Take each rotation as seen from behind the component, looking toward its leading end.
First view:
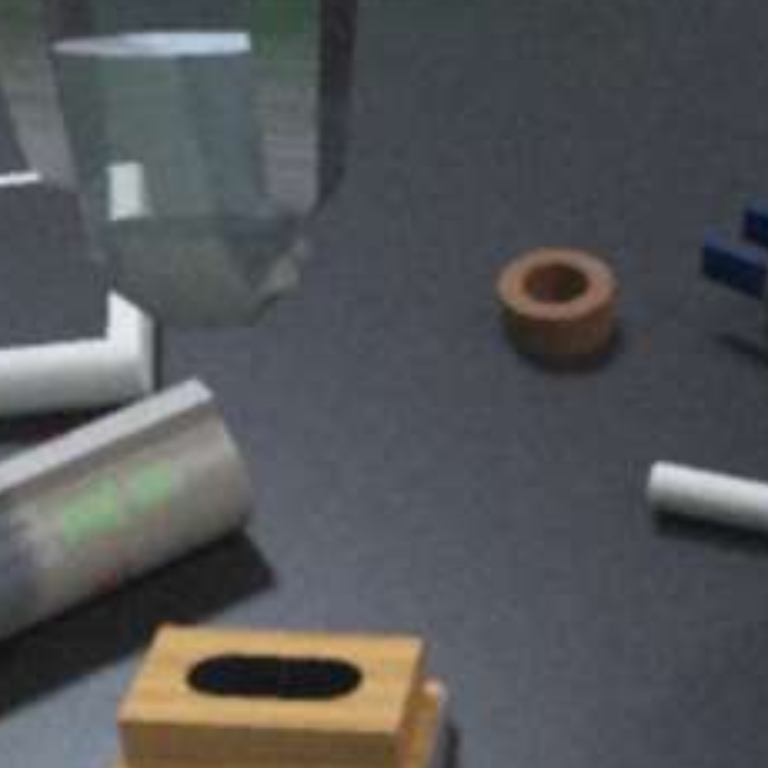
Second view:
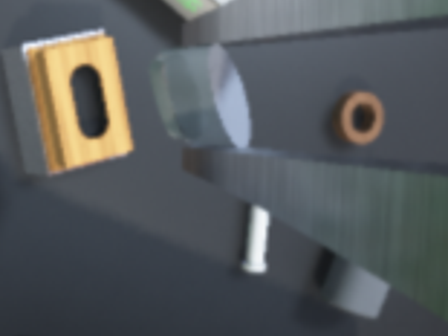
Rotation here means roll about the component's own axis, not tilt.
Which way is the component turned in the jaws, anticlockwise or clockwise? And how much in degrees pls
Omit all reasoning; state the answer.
Anticlockwise, 21°

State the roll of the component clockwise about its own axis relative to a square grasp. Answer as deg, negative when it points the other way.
-21
